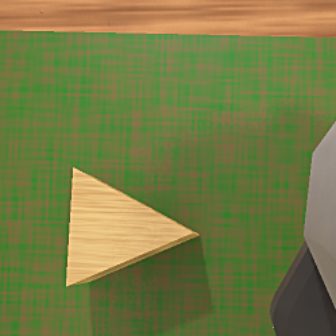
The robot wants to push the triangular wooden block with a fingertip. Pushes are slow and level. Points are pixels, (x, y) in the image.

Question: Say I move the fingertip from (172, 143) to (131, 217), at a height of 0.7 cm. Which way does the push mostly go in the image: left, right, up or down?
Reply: down

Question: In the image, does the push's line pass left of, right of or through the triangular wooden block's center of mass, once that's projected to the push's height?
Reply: Through it

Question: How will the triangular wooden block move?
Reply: It slides along with almost no turn.
